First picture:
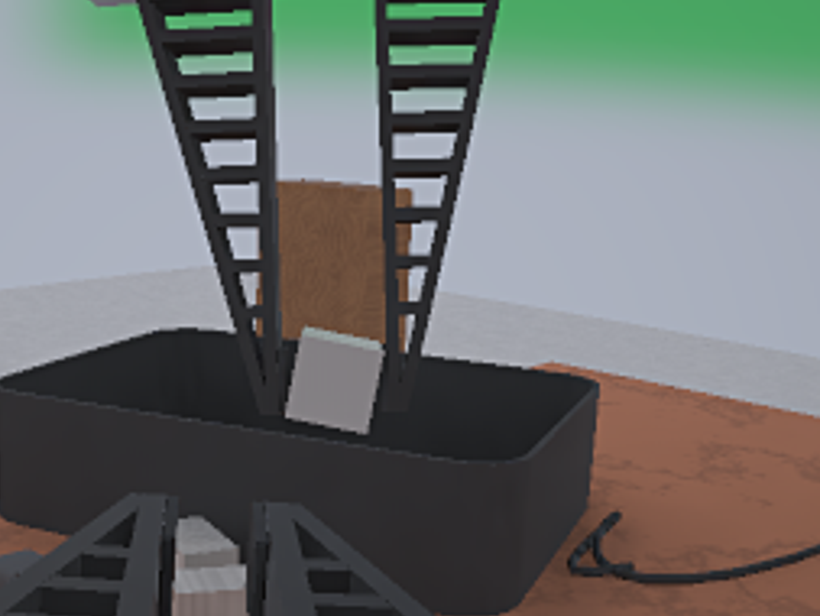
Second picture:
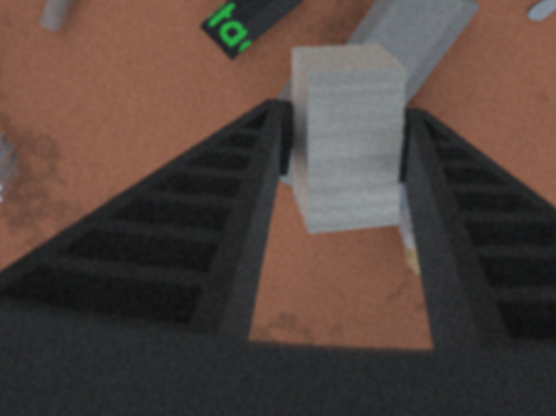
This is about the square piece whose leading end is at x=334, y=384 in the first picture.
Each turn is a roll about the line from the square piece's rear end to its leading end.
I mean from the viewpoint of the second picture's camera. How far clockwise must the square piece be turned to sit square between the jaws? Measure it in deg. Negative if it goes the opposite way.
13
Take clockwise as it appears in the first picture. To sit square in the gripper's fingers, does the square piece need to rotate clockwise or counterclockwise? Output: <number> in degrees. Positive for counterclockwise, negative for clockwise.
13
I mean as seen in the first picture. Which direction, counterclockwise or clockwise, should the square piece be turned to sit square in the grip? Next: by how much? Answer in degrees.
13 degrees counterclockwise
